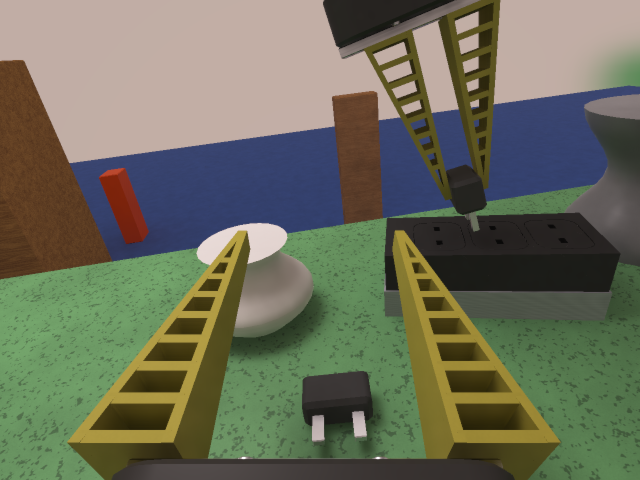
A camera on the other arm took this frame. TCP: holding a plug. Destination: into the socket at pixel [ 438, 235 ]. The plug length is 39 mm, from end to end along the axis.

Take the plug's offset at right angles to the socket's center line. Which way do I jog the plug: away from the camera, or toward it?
away

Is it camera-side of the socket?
Yes.

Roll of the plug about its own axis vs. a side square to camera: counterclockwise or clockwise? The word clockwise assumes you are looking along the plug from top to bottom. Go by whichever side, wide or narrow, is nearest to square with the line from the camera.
Counterclockwise

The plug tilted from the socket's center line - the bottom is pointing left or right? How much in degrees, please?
Right, 15°

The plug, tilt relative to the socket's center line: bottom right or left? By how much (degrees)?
Right, 15°
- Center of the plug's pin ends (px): (472,223)
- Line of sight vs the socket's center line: 62°
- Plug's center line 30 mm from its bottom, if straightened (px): (475,184)
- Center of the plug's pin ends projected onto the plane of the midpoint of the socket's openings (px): (471,238)
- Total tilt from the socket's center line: 15°
